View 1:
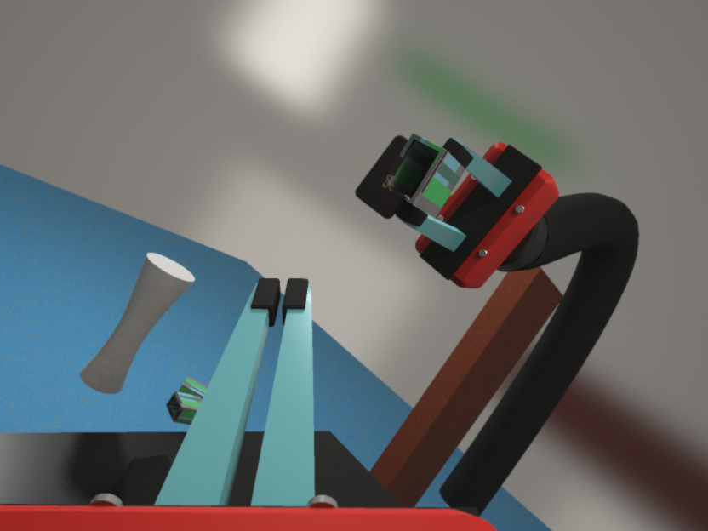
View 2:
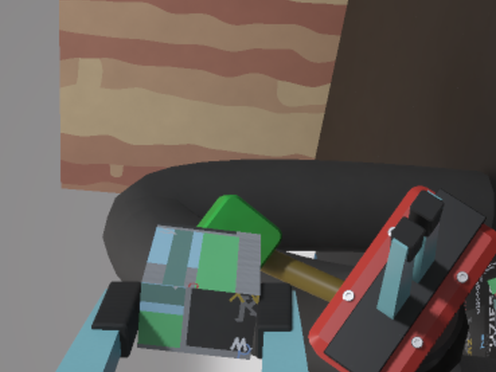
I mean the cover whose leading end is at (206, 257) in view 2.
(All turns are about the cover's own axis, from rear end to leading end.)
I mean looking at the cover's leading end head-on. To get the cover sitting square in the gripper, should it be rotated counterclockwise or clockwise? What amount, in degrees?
8 degrees clockwise
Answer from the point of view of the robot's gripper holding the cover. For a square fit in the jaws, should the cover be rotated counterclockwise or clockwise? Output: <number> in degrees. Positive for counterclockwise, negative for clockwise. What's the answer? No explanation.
8
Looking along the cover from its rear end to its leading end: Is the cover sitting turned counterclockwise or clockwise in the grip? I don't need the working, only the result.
Clockwise
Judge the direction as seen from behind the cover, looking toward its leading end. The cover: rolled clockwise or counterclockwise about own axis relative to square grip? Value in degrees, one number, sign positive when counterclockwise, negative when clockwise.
-8
